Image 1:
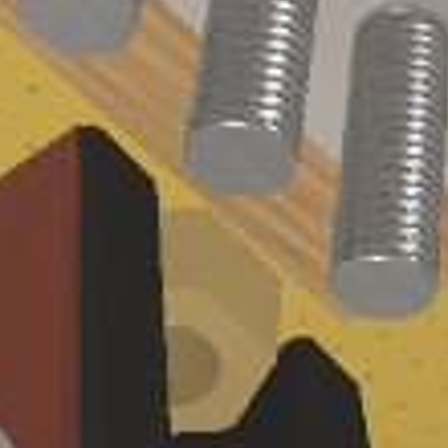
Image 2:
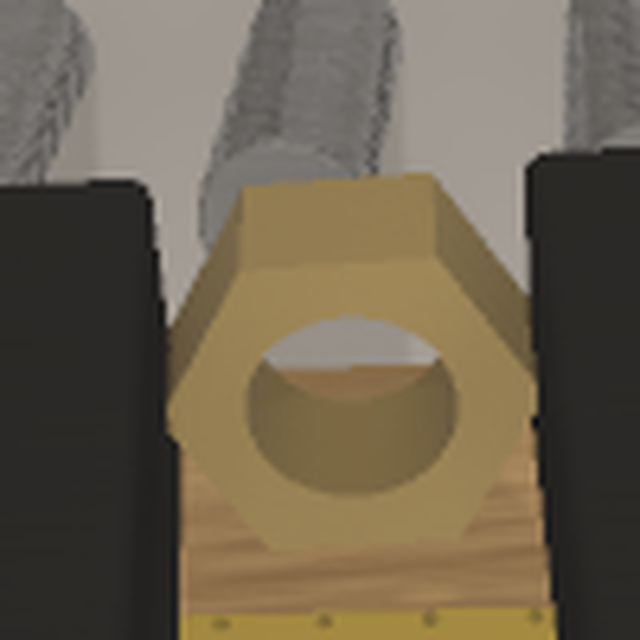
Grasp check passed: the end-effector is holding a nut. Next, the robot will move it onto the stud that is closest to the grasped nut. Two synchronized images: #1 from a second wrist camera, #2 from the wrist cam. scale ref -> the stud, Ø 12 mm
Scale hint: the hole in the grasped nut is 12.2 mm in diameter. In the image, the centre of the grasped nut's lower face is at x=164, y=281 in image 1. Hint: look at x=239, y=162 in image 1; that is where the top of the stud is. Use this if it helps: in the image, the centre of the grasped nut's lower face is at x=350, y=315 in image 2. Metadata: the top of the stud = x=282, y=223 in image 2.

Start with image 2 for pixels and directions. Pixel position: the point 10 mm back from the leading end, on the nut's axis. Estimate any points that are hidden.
x=351, y=406

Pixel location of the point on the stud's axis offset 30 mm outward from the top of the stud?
x=233, y=429

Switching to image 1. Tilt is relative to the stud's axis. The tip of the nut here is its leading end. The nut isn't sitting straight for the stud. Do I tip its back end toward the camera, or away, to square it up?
Away

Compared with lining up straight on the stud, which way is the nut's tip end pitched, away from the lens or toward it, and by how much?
Away from the lens, 8°

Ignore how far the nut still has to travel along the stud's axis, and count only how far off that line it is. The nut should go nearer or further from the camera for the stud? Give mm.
Further, 3 mm.

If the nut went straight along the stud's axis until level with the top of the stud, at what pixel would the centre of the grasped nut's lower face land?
x=190, y=134

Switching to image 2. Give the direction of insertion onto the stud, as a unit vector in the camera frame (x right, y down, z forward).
[0.10, -0.34, 0.93]

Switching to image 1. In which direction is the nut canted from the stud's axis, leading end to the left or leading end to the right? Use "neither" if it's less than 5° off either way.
neither

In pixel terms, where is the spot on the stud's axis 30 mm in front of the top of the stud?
x=201, y=413

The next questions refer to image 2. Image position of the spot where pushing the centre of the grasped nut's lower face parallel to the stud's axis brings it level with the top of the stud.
x=370, y=198
